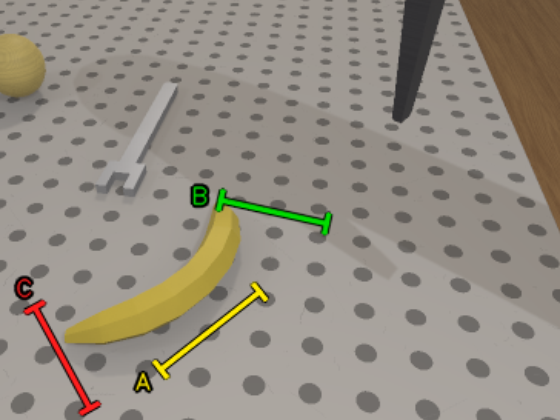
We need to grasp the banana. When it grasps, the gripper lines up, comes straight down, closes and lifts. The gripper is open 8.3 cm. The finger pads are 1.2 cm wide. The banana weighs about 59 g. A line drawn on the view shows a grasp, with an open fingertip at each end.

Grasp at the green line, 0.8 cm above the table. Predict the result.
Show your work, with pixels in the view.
Open fingertips: (220, 200) and (326, 223)
Way in: a finger hits the banana at (218, 202).
Answer: A finger hits the banana on the way in.
